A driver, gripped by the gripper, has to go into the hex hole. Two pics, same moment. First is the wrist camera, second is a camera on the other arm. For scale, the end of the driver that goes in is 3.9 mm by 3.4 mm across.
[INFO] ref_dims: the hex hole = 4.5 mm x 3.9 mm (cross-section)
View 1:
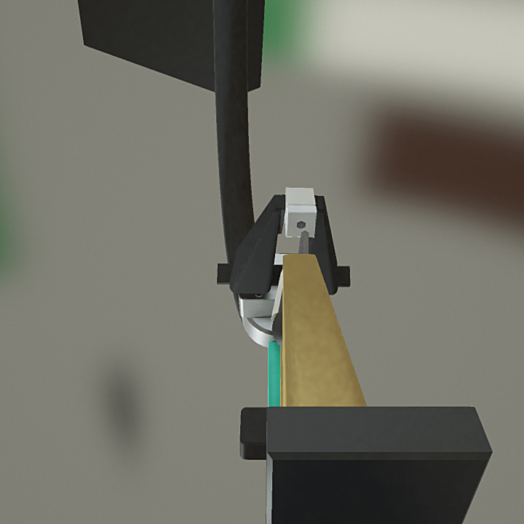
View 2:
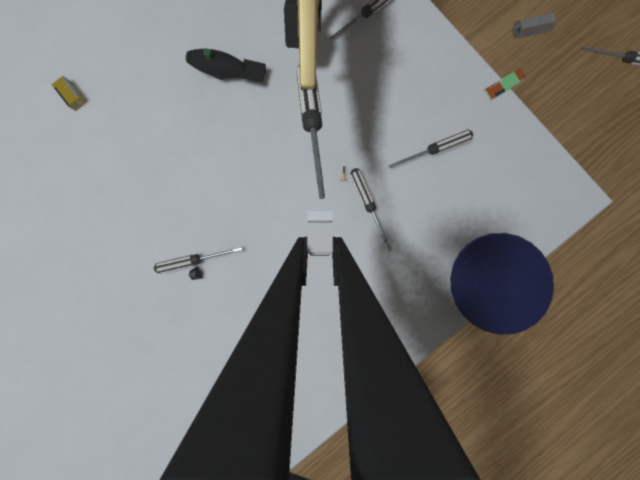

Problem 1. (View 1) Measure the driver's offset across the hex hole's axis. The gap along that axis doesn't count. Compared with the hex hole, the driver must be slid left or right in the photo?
Left
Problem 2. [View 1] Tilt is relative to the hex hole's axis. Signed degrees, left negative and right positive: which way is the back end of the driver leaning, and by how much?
-3°
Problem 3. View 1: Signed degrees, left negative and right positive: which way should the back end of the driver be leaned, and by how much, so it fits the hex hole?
+3°
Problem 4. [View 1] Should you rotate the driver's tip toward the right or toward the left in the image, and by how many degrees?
Toward the left, 3°
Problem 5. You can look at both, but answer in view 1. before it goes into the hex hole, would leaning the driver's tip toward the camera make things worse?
no
